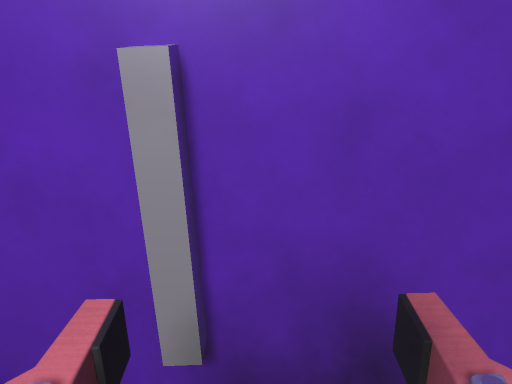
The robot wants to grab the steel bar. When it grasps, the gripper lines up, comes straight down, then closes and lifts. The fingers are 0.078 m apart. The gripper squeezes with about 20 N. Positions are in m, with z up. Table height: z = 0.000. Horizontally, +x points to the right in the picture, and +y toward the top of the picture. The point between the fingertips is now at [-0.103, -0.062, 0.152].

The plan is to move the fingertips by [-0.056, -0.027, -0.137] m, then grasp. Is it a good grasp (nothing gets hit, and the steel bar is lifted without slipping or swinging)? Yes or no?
Yes

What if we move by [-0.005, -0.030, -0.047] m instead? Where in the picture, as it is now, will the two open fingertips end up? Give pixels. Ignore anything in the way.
[153, 314] and [339, 311]

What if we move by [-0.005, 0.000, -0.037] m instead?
[142, 263] and [352, 259]

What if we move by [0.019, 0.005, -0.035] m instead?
[205, 252] and [419, 248]

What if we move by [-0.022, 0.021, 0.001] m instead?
[35, 266] and [322, 260]

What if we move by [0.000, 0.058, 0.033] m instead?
[38, 174] and [491, 164]

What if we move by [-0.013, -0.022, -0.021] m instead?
[112, 342] and [332, 338]

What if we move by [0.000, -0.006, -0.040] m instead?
[157, 273] and [361, 269]
